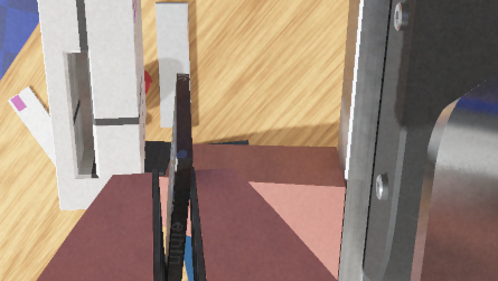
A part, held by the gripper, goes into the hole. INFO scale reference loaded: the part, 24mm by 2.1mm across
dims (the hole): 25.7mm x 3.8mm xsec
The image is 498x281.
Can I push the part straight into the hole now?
Not yet. Tilt the part's back end 2° right, pivoting on its leading end. Roll it 5° counterclockwise, as seen from its back end. Shift the part 18 mm left and 3 mm to the far side. Then slide it straight in.
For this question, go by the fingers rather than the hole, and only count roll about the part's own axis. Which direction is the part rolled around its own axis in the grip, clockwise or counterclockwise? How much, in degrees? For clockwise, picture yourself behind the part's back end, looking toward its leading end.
7° clockwise
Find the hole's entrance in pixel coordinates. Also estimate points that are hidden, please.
(82,117)
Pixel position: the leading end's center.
(177,138)
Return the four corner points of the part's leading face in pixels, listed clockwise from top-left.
(176,72), (189,73), (178,198), (167,197)
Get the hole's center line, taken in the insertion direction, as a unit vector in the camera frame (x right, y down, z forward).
[-0.01, -0.39, 0.92]
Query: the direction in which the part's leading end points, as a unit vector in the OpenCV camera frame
[0.02, -0.39, 0.92]
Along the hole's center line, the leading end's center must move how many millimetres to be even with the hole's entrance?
13 mm
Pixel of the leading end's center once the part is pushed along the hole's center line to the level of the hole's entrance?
(175,109)
